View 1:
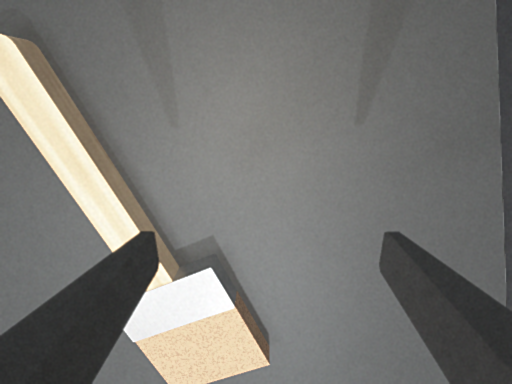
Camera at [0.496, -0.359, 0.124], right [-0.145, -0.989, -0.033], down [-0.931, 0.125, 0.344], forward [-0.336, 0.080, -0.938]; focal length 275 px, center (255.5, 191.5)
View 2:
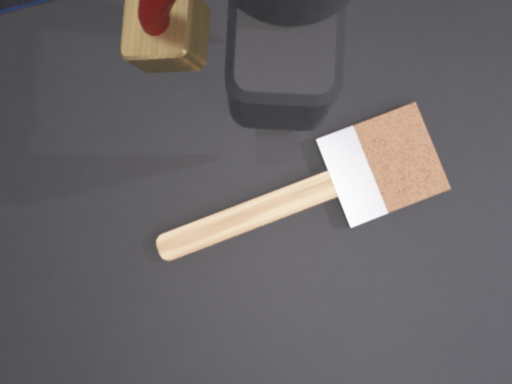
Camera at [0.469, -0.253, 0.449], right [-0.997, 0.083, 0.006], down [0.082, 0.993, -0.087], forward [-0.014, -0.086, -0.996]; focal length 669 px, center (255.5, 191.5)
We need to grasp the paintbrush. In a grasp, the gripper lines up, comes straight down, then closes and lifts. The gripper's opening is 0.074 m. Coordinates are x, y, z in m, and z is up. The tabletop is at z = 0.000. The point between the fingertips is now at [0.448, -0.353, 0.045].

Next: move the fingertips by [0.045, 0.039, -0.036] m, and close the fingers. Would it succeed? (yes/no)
no

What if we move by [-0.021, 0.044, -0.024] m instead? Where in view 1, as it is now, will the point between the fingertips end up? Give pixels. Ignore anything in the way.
[175, 270]

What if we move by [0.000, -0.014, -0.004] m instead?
[307, 238]
